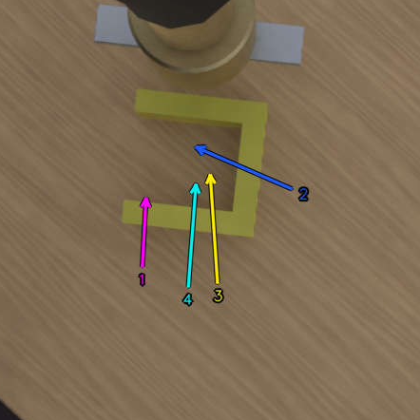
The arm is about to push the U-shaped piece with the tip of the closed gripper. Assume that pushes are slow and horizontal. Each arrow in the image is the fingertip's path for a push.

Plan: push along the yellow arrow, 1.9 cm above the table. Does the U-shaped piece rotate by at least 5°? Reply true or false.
false
